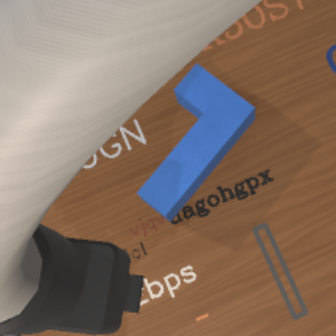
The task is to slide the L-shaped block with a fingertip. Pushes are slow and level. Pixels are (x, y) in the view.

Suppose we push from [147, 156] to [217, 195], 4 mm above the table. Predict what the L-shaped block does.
It slides, and turns counterclockwise by about 55° (seen from above).
